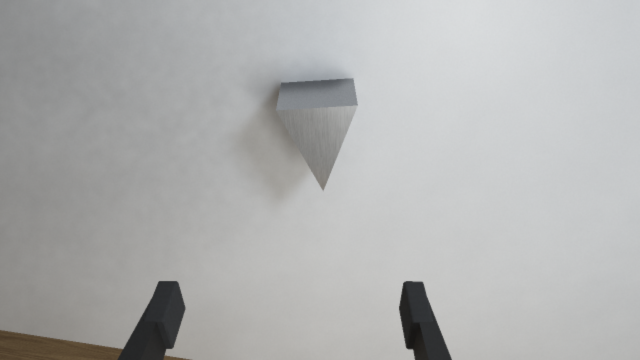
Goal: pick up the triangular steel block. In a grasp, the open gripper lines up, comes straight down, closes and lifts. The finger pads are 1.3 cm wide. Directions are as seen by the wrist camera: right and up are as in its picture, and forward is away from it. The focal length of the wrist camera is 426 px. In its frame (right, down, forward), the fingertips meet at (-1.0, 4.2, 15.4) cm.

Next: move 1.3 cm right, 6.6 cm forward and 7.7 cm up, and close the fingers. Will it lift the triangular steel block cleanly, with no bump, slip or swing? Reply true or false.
true
